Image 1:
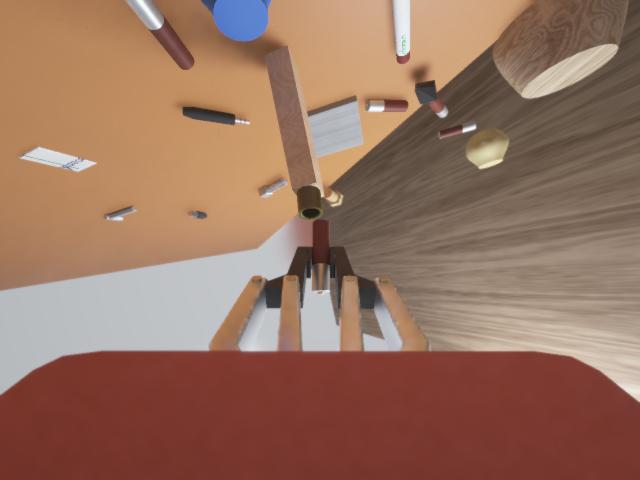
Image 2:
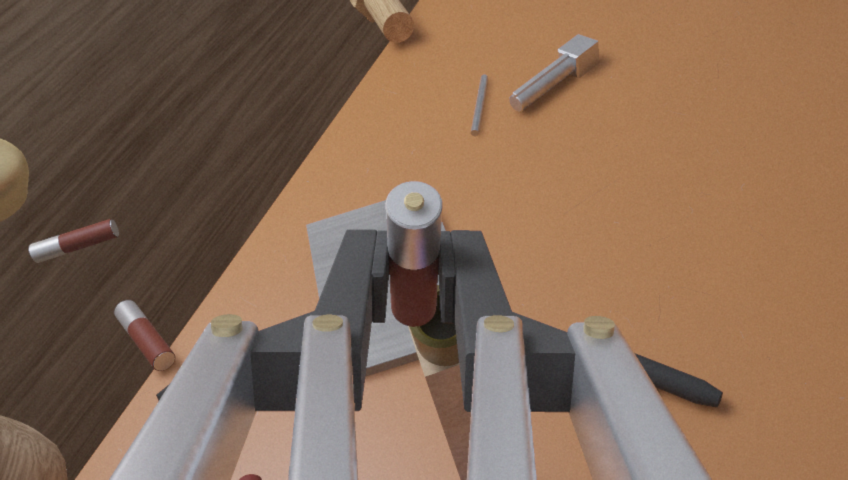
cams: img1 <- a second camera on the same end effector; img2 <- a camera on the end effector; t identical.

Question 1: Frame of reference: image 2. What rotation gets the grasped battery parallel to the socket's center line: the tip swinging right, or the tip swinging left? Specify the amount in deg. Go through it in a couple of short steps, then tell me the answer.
Tip at [413, 306]
30 mm back along its center line: [413, 242]
If it were straight, that would be at [397, 255]
The difference has a component of 19.5 px right
At about 5.05 px/mm, that's 19.5 / 5.05 = 3.9 mm
Its back end leans asin(3.9 / 30) = 7° that way, so its tip points left
So: right, 7°
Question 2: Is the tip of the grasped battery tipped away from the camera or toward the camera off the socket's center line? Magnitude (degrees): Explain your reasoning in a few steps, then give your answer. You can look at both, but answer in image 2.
If it were straight, the grasped battery would be seen about 21° from end-on
It's seen about 25° from end-on
Its back end leans 25 - 21 = 4° away from the camera, so its tip points toward the camera
So: toward, 4°
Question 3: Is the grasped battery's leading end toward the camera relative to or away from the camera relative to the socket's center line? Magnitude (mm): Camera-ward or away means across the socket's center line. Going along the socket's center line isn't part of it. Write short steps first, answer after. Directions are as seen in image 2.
Image 2: tip at [413, 306], socket at [440, 315]
Image 1: tip at [321, 222], socket at [310, 213]
Let g be the gap along the axis, d the offset away from image 2's camera, and s the offset to the right in image 2
s ≈ -5.7 mm
In image 2 it looks 3.5 mm out along the axis: 0.33 g + 0.94 d + 0.04 s = 3.5
In image 1 it looks 6.0 mm out along the axis: 0.86 g + 0.5 d + 0.12 s = 6.0
Solving: g = 6.9 mm, d = 1.6 mm
So: away, 1.6 mm
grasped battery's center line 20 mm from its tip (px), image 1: [320, 252]
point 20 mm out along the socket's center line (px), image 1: [313, 241]
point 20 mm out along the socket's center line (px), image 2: [434, 285]
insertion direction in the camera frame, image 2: [0.09, 0.42, 0.90]
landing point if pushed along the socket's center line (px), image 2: [416, 316]
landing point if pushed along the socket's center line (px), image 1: [319, 212]
